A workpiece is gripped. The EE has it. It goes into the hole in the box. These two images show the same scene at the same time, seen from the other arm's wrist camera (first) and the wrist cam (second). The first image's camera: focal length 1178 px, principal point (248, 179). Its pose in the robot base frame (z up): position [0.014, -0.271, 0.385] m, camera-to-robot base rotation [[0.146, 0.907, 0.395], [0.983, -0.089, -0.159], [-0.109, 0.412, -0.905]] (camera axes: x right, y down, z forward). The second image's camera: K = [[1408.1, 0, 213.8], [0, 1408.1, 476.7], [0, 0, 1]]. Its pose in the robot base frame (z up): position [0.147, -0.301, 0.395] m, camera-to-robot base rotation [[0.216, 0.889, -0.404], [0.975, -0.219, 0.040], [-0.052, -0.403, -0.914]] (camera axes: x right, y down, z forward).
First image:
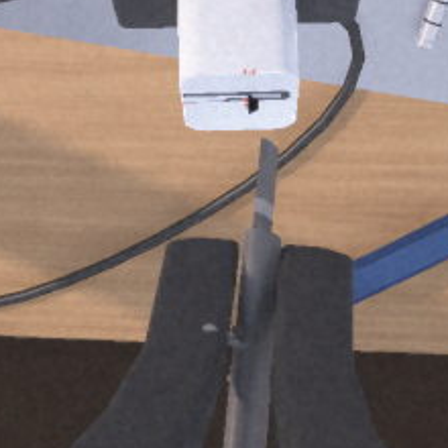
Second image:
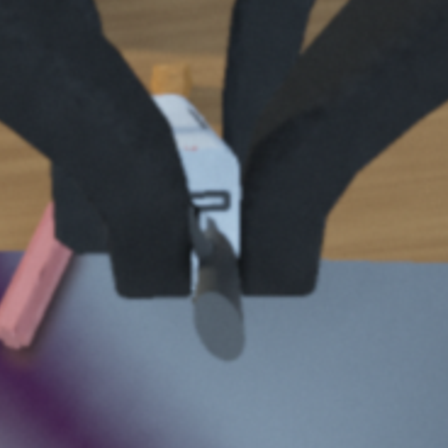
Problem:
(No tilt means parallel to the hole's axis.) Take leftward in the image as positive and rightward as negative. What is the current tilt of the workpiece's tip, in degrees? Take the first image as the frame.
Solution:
-7°
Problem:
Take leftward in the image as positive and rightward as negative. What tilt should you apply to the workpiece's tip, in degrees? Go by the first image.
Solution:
7°
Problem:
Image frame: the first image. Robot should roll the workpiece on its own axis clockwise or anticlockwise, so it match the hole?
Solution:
clockwise
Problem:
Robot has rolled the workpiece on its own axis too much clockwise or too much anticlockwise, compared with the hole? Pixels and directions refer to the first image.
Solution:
anticlockwise
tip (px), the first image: (271, 144)
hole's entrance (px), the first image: (253, 104)
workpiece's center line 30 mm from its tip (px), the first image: (247, 419)
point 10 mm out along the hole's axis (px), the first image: (256, 189)
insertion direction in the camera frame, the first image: [-0.03, -0.94, 0.34]
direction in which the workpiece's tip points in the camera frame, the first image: [0.09, -0.94, 0.34]
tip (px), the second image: (217, 232)
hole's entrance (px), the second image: (195, 223)
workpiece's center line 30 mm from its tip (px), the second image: (218, 303)
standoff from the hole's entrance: 4.8 mm
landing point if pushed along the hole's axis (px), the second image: (212, 223)
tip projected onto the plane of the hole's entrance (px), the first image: (269, 104)
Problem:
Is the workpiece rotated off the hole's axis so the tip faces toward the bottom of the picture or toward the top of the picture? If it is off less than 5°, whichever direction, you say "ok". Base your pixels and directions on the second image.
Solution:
ok
